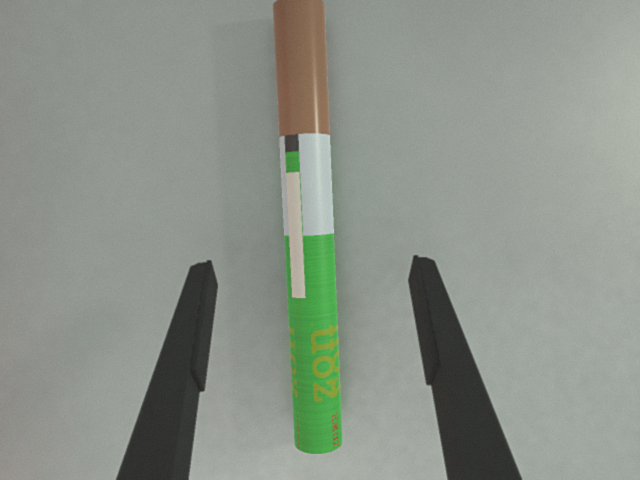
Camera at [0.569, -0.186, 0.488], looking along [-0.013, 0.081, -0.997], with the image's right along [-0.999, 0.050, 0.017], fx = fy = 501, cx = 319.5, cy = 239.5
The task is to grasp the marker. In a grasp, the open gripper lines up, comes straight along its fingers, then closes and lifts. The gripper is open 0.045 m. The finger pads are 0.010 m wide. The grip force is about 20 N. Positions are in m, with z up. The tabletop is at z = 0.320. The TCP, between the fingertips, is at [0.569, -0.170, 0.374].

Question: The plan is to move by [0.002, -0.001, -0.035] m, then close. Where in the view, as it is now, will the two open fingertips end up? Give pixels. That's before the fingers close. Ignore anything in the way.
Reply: [230, 252] and [380, 248]

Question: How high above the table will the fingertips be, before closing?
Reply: 0.019 m

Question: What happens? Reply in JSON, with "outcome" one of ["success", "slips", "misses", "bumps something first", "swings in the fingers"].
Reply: {"outcome": "slips"}
